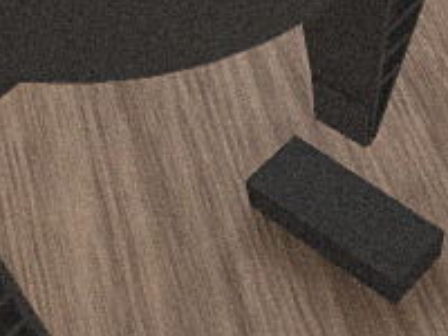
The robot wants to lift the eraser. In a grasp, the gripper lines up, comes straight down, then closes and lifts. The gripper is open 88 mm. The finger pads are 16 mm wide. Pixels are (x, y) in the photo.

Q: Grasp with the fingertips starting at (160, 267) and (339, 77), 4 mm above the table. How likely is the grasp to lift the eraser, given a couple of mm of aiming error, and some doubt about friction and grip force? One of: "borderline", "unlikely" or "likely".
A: borderline
